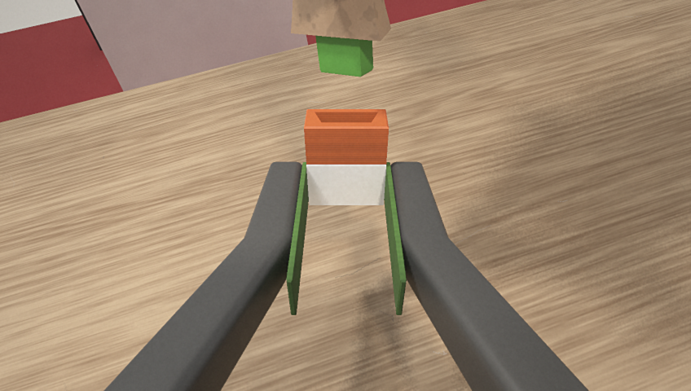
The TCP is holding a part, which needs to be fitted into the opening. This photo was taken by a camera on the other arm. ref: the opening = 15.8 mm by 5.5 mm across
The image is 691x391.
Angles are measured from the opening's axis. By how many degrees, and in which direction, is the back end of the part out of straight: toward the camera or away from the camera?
4°, toward the camera
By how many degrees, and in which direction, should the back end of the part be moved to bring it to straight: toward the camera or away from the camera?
4°, away from the camera
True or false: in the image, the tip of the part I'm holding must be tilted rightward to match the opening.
False
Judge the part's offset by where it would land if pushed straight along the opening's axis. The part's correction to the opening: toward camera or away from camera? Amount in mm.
Toward camera, 5.6 mm.
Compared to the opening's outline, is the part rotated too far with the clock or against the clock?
with
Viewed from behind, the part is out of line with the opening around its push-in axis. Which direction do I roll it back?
Counterclockwise
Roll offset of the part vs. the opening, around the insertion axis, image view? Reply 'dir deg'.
cw 24
